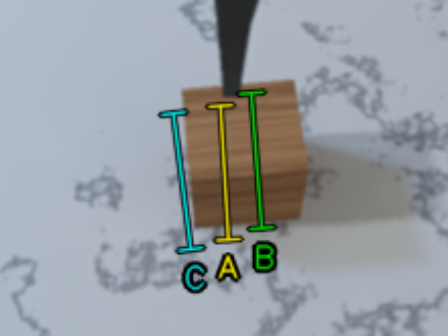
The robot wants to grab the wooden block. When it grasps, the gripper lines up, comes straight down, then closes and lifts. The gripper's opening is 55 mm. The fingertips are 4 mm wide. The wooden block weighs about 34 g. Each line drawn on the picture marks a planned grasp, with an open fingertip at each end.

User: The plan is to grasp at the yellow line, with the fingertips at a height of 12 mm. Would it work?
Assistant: Yes
